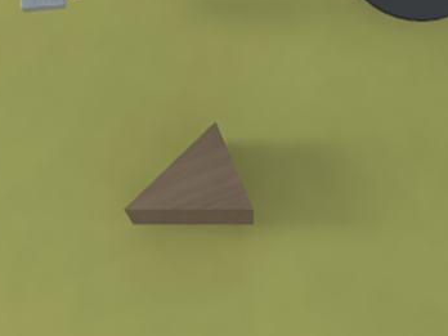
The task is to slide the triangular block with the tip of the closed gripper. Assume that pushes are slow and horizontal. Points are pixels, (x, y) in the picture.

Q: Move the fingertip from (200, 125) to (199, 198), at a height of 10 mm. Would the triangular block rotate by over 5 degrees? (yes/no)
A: yes
